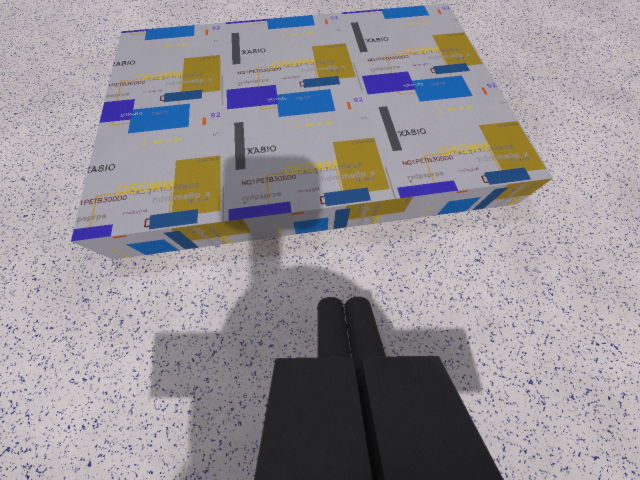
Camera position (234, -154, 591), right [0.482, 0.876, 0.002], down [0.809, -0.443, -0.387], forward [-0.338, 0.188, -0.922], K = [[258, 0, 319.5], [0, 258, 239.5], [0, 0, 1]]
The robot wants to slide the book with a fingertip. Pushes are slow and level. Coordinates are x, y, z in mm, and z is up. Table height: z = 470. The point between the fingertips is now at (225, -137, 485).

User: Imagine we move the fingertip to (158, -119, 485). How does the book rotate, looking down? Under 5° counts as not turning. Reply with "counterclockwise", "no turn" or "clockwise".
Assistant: no turn

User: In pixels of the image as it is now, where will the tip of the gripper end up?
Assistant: (307, 167)

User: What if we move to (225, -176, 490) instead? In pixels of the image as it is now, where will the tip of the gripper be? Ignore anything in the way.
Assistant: (252, 354)
